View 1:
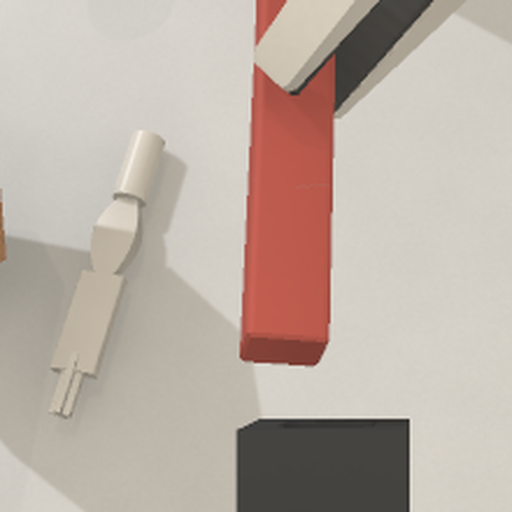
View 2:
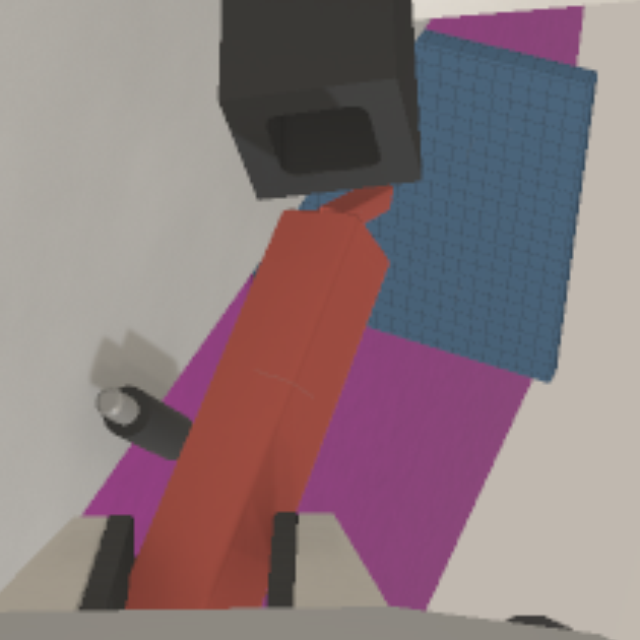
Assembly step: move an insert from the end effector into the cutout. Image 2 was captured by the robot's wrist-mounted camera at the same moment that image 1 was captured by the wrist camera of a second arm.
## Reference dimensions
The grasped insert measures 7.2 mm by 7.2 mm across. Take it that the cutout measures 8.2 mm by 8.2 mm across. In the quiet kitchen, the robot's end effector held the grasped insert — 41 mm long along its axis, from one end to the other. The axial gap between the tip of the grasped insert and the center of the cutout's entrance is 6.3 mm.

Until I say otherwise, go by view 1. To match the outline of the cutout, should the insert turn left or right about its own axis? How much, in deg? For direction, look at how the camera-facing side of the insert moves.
left, 13.9°
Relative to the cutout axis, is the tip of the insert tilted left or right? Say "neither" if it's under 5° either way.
neither
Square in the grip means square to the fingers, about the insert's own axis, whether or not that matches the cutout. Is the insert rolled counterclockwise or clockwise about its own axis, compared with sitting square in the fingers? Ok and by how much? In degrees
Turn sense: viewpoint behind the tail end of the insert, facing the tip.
counterclockwise, 24.5°
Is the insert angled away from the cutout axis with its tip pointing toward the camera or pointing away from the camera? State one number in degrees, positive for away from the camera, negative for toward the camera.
-20.7
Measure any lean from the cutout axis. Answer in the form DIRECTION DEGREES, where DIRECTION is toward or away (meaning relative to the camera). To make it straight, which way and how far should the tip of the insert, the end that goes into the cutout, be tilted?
away 20.7
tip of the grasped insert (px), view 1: (283, 352)
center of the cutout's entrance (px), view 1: (328, 424)
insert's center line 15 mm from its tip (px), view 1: (289, 198)
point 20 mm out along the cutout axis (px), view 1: (328, 196)
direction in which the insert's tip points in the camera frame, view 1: [0.01, 0.93, -0.36]
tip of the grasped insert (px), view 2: (337, 234)
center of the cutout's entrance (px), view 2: (323, 142)
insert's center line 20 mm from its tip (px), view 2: (247, 460)
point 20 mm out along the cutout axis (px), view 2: (327, 364)
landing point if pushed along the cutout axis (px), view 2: (335, 169)
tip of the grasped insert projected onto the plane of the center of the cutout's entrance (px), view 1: (283, 424)
